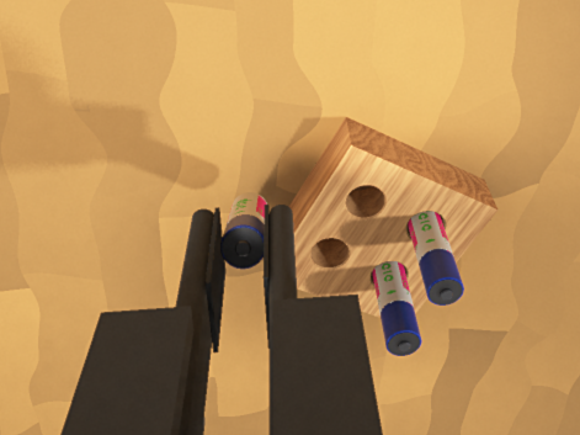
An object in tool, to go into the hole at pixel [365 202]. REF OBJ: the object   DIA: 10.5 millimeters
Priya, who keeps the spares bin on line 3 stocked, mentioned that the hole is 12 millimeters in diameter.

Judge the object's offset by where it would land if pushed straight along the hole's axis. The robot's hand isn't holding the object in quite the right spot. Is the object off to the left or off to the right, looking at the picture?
It's off to the left.
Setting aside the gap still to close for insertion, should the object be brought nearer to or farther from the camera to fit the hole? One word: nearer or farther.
farther
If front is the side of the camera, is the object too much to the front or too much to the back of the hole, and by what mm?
Too much to the front, 2.7 mm.
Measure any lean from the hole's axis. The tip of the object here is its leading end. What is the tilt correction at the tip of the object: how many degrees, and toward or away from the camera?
25° toward the camera
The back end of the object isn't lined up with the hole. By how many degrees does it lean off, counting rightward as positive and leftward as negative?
+2°
